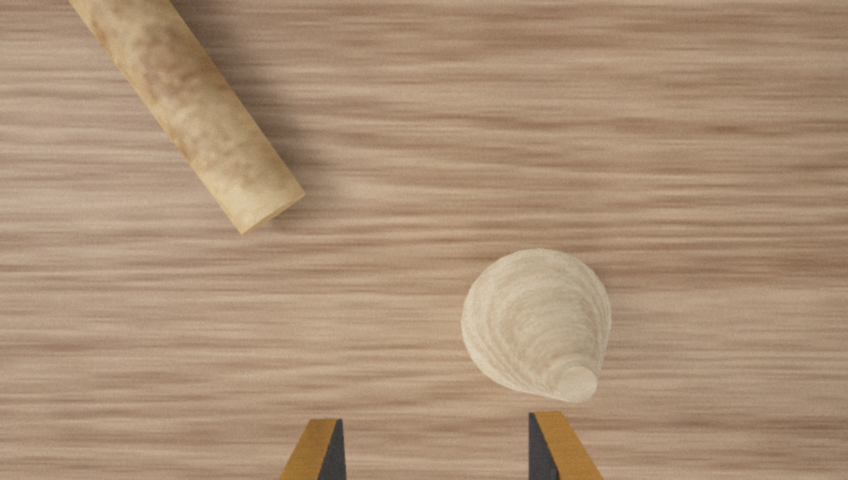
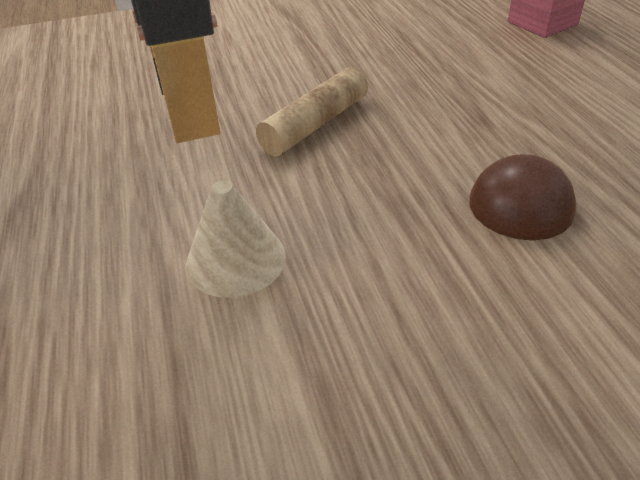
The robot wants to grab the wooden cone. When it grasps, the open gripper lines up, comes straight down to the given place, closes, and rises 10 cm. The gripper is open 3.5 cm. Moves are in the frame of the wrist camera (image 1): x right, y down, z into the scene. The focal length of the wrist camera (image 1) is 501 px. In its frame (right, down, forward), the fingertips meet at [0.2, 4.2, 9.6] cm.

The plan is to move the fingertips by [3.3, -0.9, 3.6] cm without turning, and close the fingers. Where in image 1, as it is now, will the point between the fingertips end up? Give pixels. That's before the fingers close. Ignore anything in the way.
[558, 364]

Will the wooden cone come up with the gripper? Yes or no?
Yes
